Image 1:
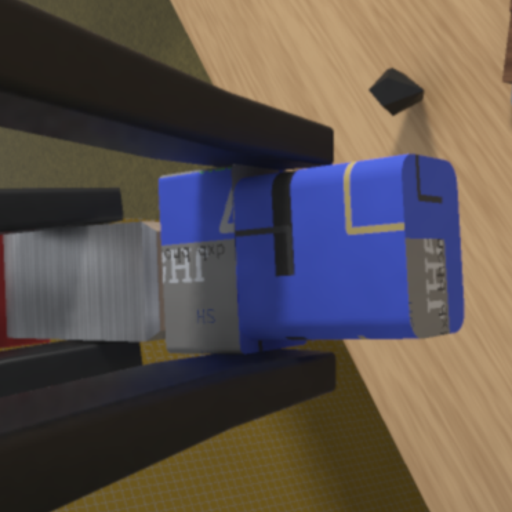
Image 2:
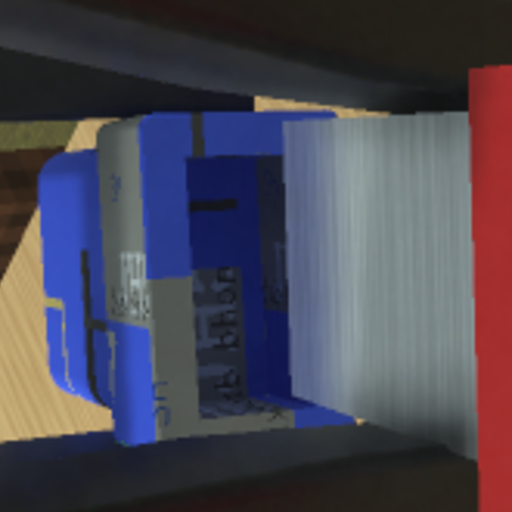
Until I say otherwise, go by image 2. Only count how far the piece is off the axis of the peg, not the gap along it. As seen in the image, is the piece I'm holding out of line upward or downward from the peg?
downward
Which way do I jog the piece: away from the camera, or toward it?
away
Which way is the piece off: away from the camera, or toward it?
toward
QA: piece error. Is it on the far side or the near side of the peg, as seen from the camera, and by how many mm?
Near side, 3.7 mm
